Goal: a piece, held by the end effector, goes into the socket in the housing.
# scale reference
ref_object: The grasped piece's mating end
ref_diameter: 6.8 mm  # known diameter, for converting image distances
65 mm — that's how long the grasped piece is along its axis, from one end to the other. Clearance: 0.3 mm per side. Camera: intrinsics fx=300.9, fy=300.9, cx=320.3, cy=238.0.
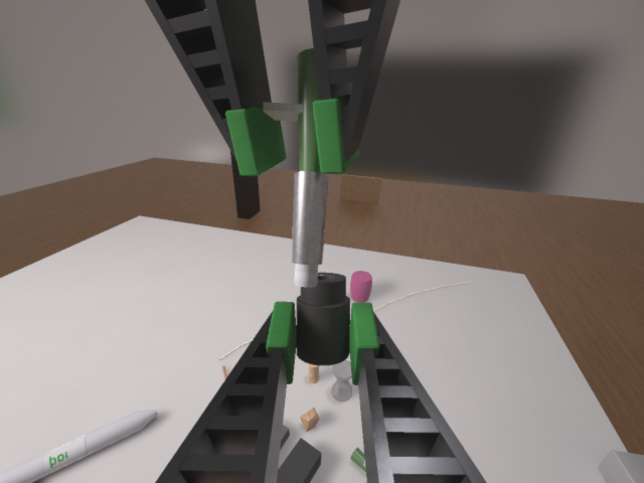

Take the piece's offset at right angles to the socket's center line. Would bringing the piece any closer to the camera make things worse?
Yes
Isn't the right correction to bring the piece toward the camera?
No
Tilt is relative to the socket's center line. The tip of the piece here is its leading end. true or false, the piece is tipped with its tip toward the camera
true
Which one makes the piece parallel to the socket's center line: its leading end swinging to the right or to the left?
Right
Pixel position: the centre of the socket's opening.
(323, 277)
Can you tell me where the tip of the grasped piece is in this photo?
(305, 285)
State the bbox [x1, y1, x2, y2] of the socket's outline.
[312, 274, 334, 279]
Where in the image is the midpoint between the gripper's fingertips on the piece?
(301, 165)
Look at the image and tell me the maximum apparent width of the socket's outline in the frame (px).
21 px
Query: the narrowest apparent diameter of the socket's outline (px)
5 px
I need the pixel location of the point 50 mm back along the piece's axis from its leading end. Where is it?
(314, 114)
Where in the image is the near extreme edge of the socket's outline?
(323, 279)
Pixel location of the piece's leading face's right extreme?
(315, 285)
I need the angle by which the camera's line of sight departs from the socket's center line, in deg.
77°
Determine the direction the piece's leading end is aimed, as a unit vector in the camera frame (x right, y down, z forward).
[-0.05, 1.00, 0.03]
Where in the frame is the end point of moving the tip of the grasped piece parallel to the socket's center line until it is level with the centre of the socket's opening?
(305, 288)
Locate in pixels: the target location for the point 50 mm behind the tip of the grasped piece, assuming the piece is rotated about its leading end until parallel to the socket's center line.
(306, 109)
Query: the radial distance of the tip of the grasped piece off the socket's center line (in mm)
16.4 mm
